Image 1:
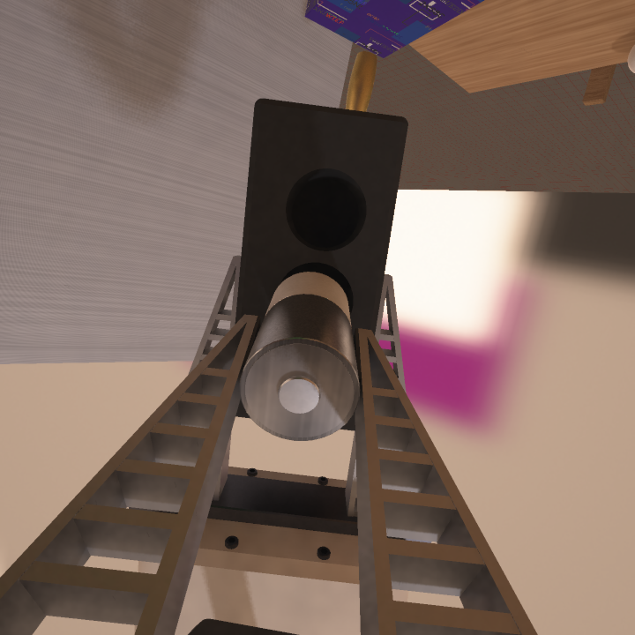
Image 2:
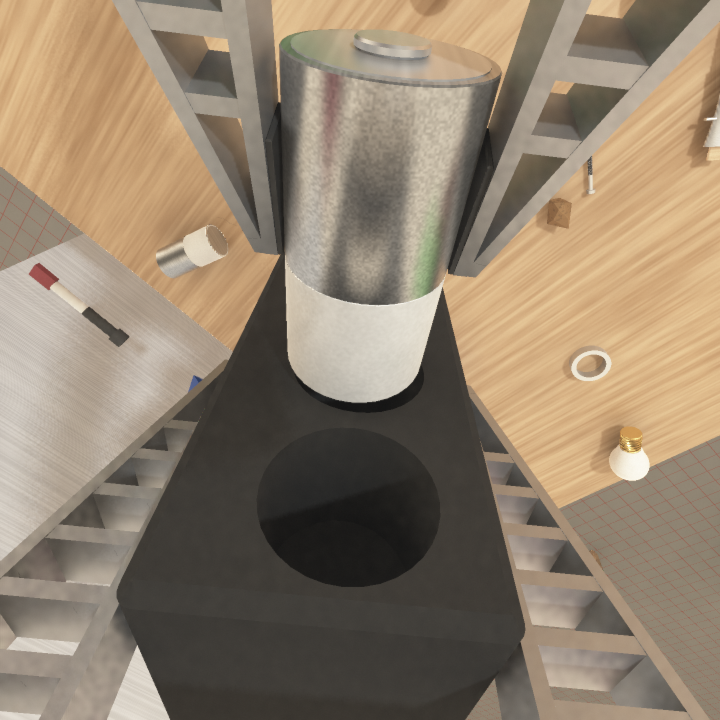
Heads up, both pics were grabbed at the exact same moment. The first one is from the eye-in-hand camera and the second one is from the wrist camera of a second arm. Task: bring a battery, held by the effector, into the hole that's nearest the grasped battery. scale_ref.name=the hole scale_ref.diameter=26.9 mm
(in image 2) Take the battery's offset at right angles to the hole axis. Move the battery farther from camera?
Yes

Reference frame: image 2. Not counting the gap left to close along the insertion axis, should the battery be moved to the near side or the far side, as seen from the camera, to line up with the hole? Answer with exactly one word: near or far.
far

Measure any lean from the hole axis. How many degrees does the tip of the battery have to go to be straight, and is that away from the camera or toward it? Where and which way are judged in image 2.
10°, toward the camera

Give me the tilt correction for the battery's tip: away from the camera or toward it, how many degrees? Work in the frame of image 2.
Toward the camera, 10°

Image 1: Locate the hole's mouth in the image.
[314, 301]

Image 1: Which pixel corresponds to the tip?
[309, 308]

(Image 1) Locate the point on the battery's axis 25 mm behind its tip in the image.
[305, 341]

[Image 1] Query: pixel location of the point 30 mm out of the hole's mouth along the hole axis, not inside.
[312, 321]

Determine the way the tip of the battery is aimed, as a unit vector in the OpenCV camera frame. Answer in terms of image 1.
[0.03, -0.35, 0.94]

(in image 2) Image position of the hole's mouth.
[359, 367]

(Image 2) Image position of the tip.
[354, 351]

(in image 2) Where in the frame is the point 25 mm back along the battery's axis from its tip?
[368, 239]

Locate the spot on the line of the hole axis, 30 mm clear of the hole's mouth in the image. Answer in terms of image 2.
[376, 225]

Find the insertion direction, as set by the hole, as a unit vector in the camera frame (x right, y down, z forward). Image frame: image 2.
[-0.10, 0.82, 0.56]

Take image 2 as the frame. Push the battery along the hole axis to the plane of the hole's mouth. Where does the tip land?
[352, 371]

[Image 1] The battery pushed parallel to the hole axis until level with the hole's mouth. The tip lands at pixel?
[310, 305]
